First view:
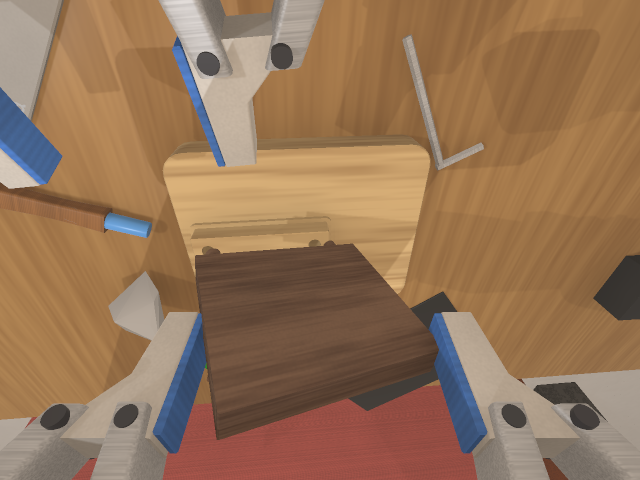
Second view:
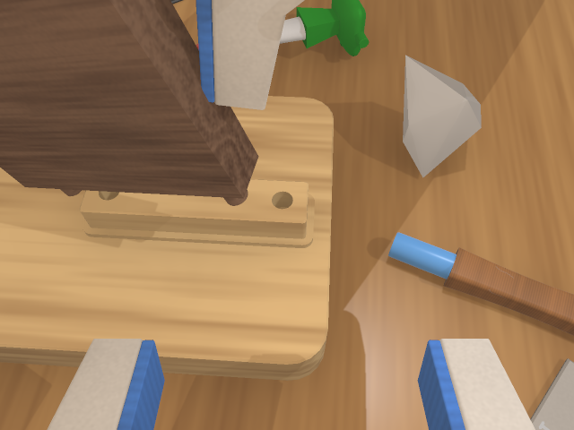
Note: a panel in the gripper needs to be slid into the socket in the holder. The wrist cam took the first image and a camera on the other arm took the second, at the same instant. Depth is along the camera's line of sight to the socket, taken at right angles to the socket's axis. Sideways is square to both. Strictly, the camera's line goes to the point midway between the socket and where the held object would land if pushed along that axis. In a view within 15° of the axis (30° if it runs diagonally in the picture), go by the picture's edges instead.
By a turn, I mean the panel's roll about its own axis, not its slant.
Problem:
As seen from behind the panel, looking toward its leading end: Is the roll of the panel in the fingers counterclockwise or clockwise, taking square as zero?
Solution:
Clockwise
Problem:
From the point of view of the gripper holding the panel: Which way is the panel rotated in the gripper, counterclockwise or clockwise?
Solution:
Clockwise
